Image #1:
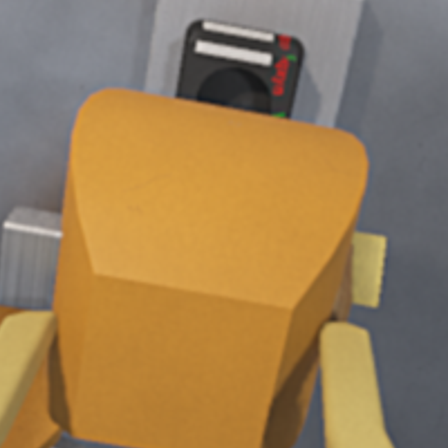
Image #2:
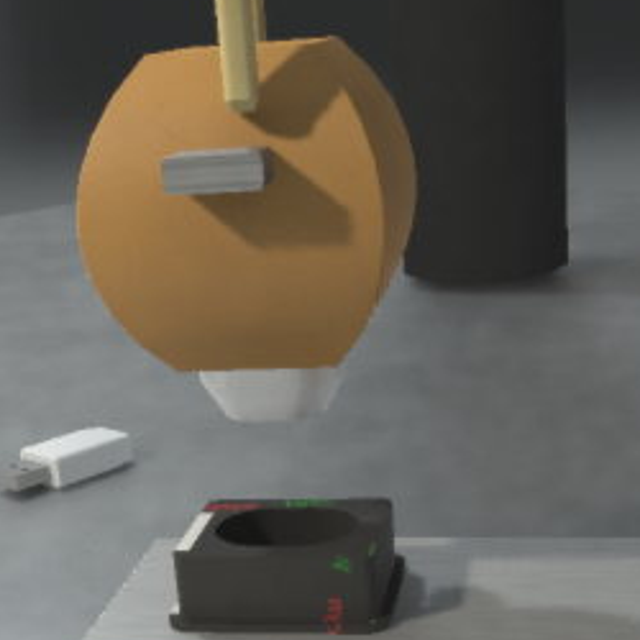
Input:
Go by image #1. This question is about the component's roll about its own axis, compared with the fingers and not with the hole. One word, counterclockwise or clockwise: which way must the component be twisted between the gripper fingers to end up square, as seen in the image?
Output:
counterclockwise
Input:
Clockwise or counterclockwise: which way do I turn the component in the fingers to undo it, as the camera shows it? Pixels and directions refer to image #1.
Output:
counterclockwise
